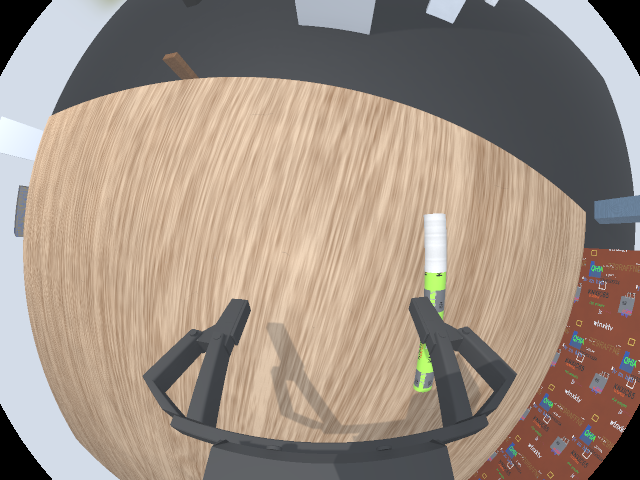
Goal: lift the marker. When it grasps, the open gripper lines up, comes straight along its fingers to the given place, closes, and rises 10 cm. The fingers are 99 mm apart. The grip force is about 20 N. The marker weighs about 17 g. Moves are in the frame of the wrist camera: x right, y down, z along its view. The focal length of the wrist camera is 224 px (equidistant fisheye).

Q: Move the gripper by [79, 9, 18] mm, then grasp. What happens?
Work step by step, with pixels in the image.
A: Open fingertips: [370, 310] and [483, 298]
Their height above the table: 6 mm
Way in: clear.
The fingers overlap it by 13 mm from their tips.
Width at the pads: 15 mm
Once gripped, the pads press on it head-on.
Weight: about 17 g
Center of mass: [433, 310]
The pads can hold that.
Answer: It's held firmly, and lifts cleanly.
